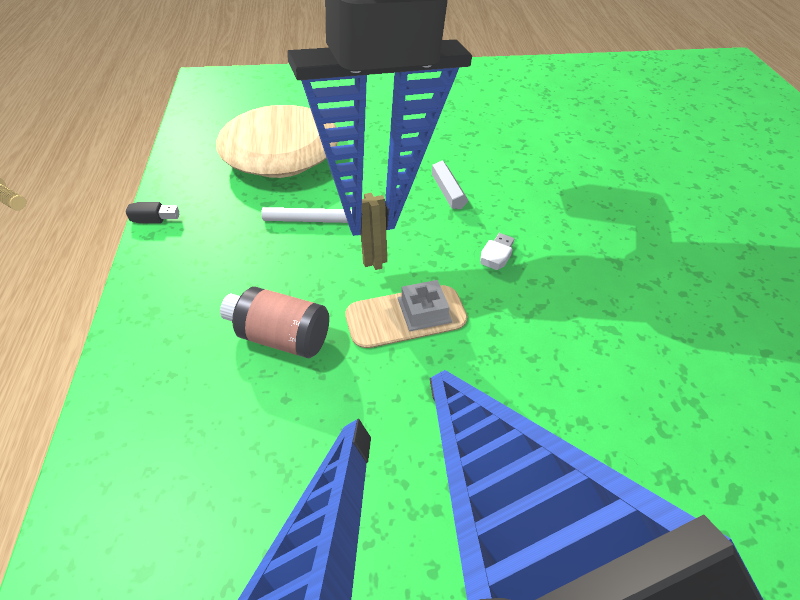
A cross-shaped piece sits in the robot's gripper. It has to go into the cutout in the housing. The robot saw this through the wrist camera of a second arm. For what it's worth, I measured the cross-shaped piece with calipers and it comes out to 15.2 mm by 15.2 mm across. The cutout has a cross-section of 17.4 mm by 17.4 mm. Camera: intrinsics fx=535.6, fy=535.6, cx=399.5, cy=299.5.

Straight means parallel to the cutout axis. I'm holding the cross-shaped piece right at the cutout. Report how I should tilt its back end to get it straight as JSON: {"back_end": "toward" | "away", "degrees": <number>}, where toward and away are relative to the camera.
{"back_end": "toward", "degrees": 8}
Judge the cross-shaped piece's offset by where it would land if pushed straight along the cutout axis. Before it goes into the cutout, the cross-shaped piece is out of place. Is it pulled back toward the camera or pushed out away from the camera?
Pushed out
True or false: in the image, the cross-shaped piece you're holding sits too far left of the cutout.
True
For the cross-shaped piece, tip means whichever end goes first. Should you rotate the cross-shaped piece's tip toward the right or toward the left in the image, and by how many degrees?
Toward the left, 2°
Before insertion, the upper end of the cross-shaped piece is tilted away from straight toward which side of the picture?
Left
